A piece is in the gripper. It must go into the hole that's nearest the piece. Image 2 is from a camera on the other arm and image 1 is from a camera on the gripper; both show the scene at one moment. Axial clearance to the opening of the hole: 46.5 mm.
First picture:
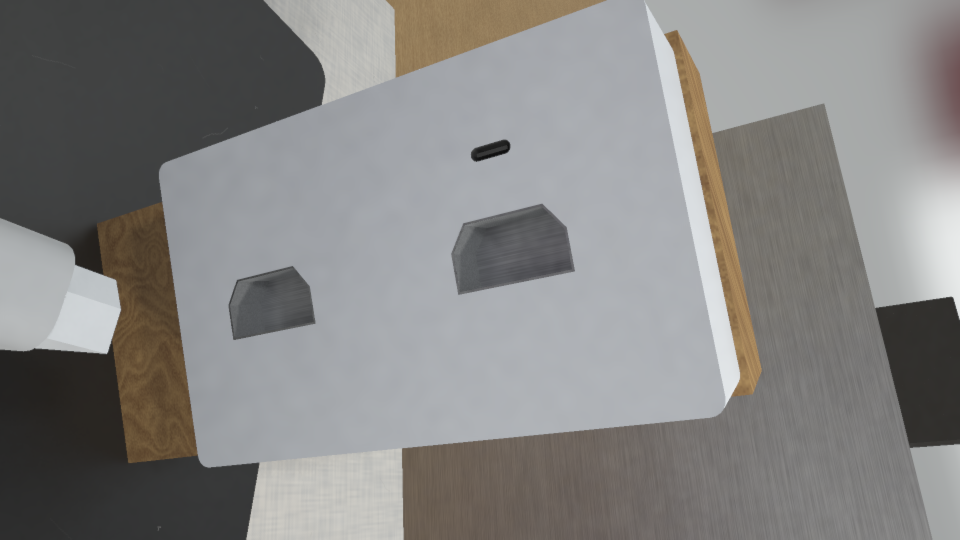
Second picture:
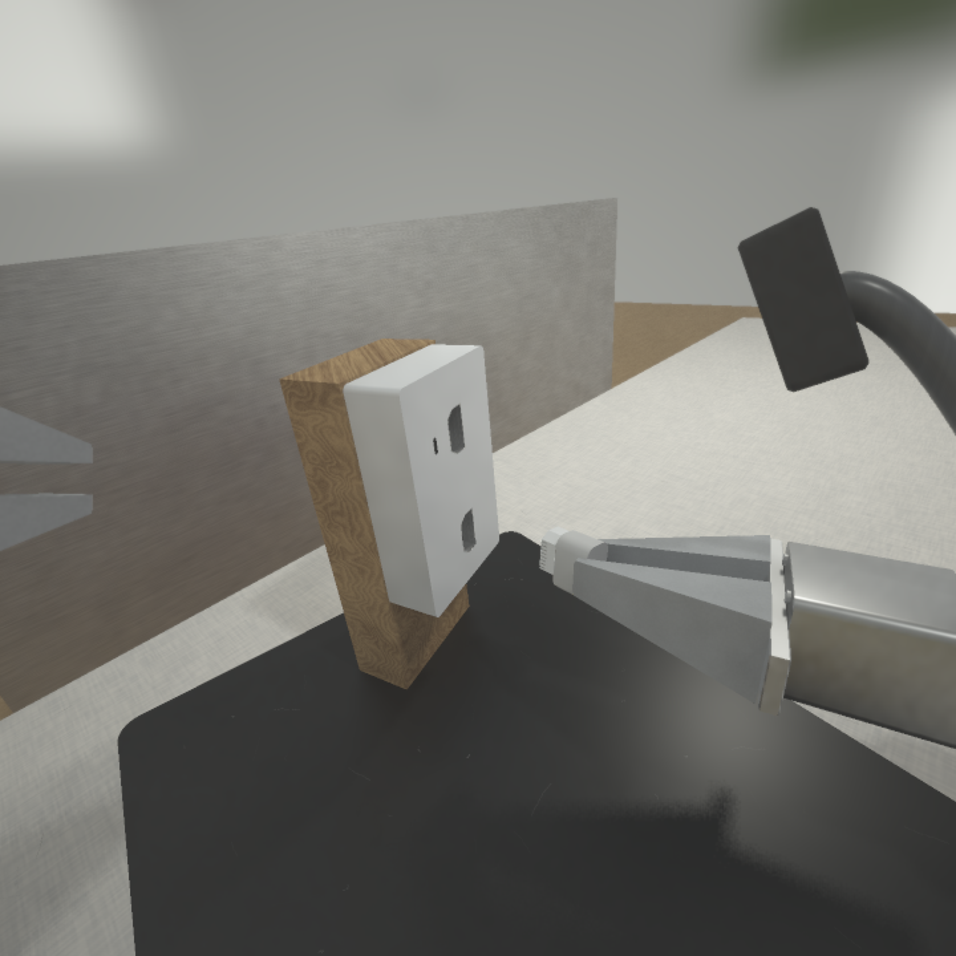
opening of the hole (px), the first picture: [268, 302]
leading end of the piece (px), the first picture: [74, 314]
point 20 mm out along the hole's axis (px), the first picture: [199, 306]
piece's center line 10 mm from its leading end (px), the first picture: [15, 297]
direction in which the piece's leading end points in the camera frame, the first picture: [0.43, 0.33, 0.84]
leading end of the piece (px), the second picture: [548, 550]
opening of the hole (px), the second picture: [468, 532]
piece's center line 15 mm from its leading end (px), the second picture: [571, 561]
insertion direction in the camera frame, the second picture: [-0.87, -0.14, 0.47]
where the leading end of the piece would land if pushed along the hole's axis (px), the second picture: [468, 532]
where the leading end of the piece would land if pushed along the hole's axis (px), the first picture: [268, 302]
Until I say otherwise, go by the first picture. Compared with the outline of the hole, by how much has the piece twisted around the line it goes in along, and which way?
Clockwise, 11°.
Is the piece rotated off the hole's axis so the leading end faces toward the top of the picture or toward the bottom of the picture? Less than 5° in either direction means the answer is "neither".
down
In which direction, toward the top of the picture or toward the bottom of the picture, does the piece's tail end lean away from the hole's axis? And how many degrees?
up, 20°
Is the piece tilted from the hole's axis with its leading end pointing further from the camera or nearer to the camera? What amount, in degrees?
0°
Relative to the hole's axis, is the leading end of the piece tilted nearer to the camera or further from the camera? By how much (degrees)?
0°
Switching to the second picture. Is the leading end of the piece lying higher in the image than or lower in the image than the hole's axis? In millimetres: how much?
0.0 mm
